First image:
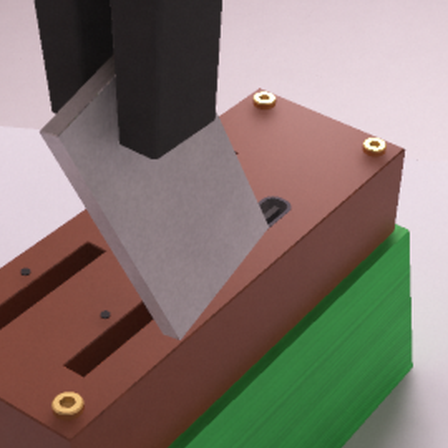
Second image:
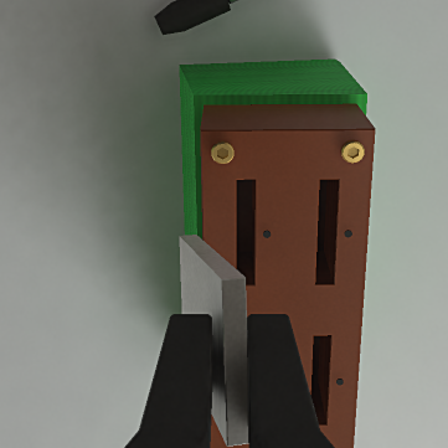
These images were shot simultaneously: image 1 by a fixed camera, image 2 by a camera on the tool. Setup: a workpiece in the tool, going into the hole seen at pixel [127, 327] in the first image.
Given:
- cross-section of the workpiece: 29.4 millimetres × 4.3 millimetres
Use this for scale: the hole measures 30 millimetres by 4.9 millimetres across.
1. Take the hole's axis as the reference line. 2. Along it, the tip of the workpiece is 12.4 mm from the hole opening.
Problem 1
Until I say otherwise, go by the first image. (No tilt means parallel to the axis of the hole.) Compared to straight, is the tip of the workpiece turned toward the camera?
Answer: No
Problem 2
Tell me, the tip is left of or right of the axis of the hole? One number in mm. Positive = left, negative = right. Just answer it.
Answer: -17
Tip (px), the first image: [217, 280]
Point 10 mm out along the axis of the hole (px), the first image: [124, 288]
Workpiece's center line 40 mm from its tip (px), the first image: [131, 117]
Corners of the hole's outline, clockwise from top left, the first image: [63, 365], [166, 282], [185, 291], [83, 376]
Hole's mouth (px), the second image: [245, 234]
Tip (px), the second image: [189, 294]
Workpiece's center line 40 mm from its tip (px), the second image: [224, 345]
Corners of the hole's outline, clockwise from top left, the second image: [236, 180], [255, 179], [254, 285], [236, 285]
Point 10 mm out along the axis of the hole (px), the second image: [246, 251]
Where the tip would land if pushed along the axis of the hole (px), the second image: [192, 269]
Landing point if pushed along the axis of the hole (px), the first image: [217, 328]
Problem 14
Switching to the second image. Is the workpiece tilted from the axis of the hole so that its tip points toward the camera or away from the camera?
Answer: Away
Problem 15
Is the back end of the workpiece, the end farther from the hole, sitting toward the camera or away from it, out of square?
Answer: Toward the camera
